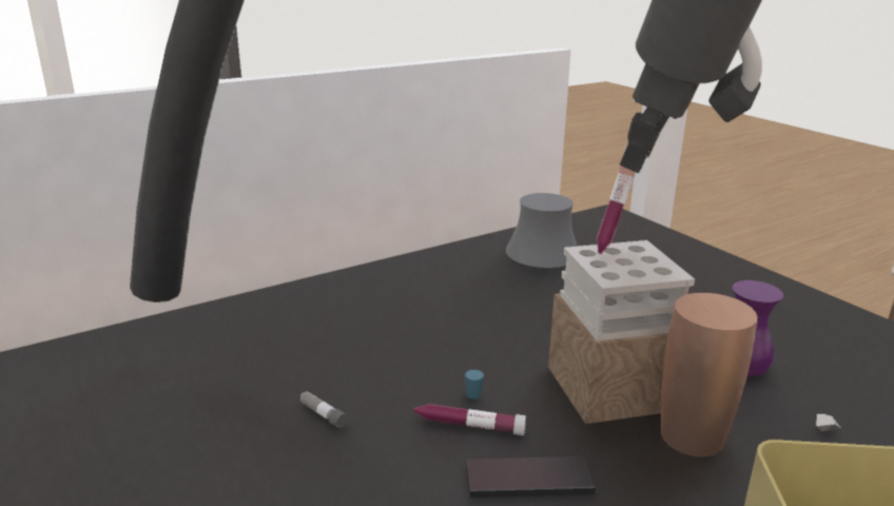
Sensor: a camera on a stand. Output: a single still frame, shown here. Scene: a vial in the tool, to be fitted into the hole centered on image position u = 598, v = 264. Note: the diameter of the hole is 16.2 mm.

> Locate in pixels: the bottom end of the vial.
x=599, y=254
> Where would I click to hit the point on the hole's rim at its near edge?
x=598, y=267
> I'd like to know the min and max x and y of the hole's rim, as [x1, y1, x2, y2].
[589, 260, 607, 268]
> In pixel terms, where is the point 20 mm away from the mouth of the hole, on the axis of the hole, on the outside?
x=600, y=243
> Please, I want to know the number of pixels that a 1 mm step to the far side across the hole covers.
0.5
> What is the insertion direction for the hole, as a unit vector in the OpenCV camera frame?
[-0.01, 0.91, 0.41]
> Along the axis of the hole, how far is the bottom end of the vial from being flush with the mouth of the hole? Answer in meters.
0.0057 m
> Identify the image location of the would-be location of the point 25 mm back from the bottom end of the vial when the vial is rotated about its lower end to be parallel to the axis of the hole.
x=602, y=228
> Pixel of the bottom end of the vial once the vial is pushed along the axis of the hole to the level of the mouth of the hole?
x=598, y=260
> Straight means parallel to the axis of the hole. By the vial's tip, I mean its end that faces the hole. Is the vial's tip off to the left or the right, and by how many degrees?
The left, 12°
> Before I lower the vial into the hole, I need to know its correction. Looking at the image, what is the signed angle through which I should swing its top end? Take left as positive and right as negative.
12°
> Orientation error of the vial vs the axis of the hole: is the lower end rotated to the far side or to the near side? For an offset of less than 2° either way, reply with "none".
Near side
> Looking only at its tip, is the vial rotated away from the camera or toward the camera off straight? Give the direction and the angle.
Toward the camera, 22°
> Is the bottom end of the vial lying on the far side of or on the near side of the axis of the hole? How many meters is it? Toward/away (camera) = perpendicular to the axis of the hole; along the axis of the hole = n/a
Hard to tell from this view: probably between 0.0030 m to the far side and 0.0130 m to the far side. I'd look again from closer, or from another side.
